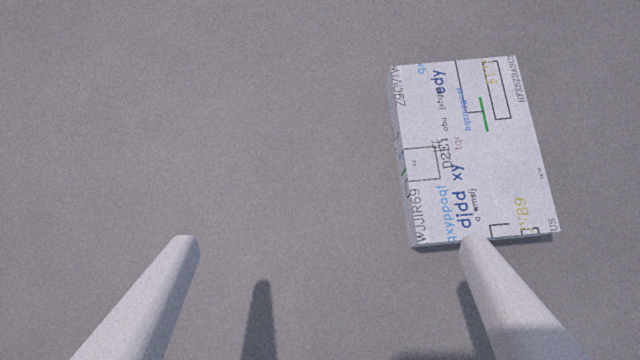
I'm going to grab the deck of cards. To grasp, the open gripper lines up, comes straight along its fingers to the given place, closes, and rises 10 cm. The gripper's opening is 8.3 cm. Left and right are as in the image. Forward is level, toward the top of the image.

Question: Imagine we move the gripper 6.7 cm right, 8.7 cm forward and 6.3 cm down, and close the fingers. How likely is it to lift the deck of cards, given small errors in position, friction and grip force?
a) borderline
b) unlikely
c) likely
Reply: c
